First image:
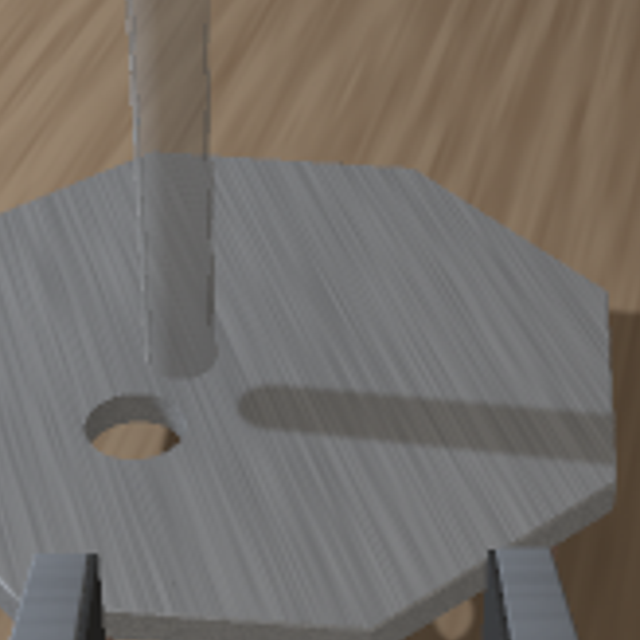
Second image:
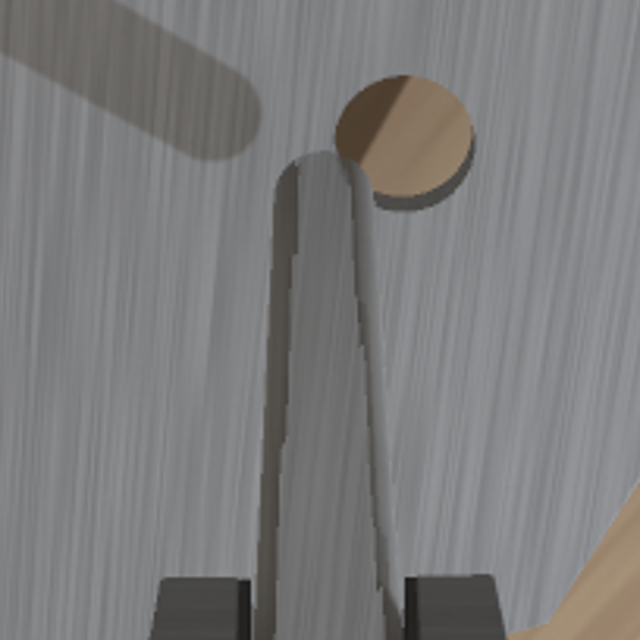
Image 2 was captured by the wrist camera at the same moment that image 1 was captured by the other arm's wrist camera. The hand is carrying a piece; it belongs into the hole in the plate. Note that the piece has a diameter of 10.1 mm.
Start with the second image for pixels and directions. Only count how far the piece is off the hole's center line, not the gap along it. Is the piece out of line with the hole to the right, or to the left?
left
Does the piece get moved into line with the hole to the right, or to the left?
right
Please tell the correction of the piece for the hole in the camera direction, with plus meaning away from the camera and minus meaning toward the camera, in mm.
-2.9 mm
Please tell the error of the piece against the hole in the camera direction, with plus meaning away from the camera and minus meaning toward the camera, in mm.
+2.9 mm
